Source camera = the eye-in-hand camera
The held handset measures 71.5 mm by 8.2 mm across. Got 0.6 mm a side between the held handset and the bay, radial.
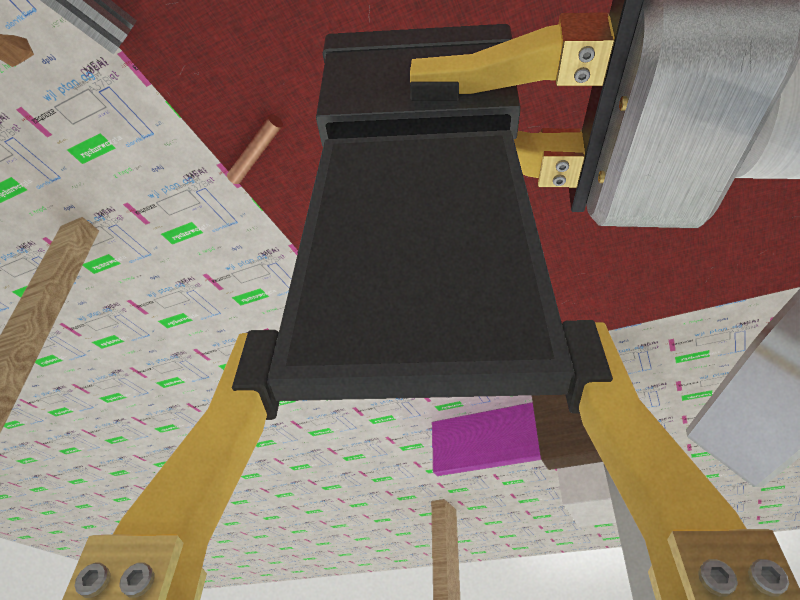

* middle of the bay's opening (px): [417, 128]
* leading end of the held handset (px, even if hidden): [417, 143]
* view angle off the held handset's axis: 28°
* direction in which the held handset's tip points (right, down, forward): [0.02, -0.69, 0.72]
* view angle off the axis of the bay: 38°
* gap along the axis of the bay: 8.9 mm
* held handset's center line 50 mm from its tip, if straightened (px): [417, 241]
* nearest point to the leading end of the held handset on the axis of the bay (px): [417, 143]
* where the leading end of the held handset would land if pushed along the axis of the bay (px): [417, 128]

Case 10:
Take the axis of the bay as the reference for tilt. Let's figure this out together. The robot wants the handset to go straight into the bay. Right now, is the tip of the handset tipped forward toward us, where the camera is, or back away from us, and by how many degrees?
Back away from us, 11 degrees.

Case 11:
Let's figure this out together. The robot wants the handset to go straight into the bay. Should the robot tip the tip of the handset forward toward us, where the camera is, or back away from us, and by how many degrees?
Forward toward us, 11 degrees.
